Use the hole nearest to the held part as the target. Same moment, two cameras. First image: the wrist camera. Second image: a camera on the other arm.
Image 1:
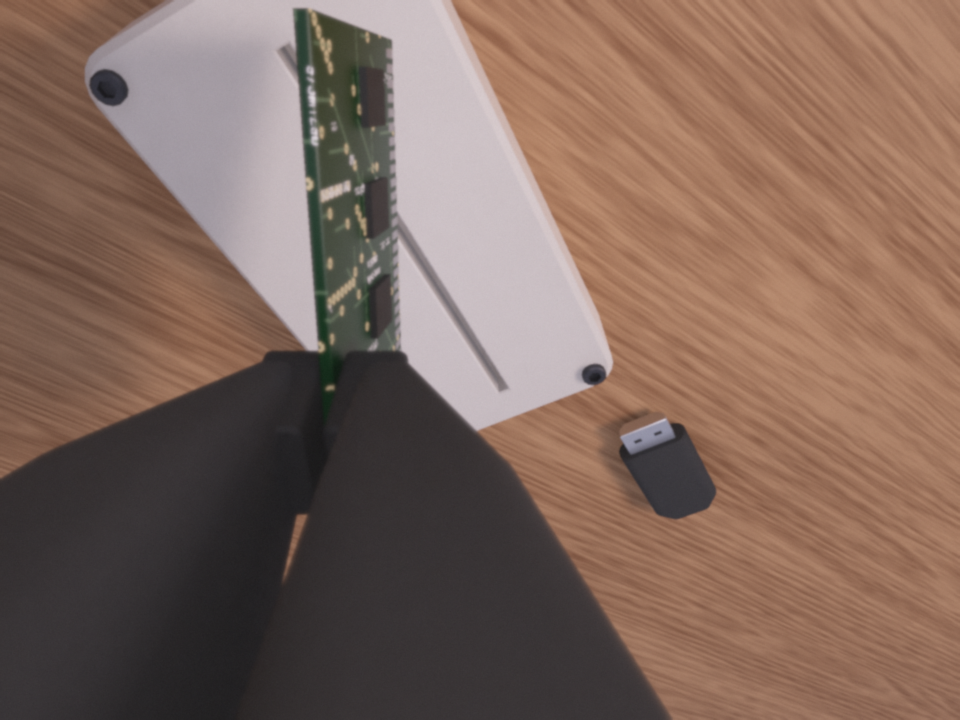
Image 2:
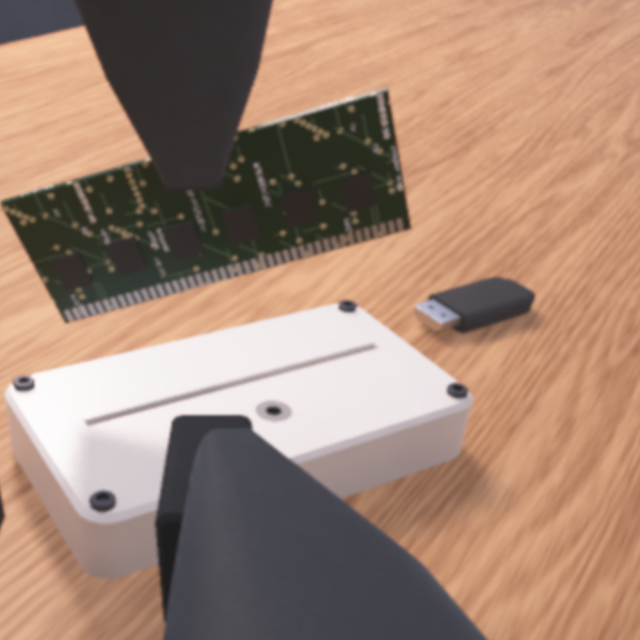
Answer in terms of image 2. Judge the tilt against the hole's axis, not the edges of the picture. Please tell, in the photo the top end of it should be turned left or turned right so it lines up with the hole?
right

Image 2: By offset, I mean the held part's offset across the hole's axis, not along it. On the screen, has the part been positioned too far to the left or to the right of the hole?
It has been positioned too far to the left.

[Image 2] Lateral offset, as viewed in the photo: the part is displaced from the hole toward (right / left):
Left

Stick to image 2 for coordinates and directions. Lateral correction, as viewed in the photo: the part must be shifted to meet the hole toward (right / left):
Right

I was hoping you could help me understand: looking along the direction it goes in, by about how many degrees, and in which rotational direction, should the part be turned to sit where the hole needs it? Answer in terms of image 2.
26° counterclockwise

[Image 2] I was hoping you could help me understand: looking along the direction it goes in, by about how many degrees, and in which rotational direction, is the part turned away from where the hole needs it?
26° clockwise

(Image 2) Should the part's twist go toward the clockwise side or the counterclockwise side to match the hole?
counterclockwise

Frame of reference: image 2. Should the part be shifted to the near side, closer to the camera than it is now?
No

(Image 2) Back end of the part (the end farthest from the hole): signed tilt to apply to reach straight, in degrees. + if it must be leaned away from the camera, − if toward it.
11°

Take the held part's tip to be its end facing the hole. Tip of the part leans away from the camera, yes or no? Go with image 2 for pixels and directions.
Yes

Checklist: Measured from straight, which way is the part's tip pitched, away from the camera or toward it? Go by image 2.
The tip is pitched 11° away from the camera.
